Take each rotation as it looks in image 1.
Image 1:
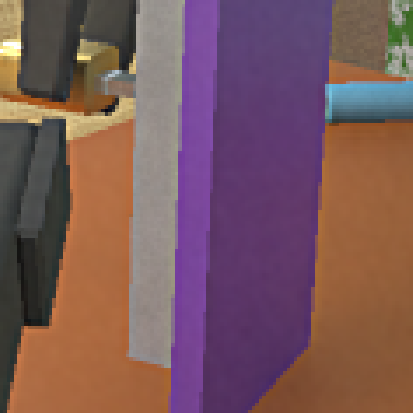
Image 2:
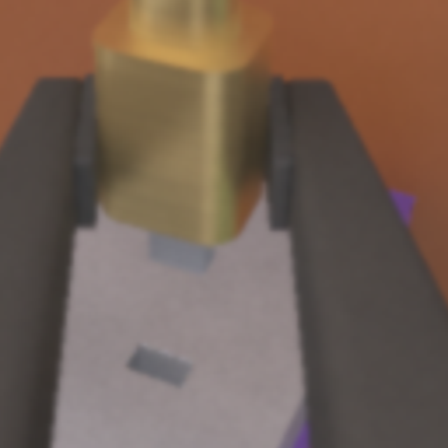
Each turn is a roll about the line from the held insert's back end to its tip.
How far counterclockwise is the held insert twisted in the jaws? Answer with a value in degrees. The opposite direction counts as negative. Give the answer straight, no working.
22
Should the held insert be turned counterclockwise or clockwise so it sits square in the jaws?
clockwise
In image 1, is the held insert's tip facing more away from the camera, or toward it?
toward
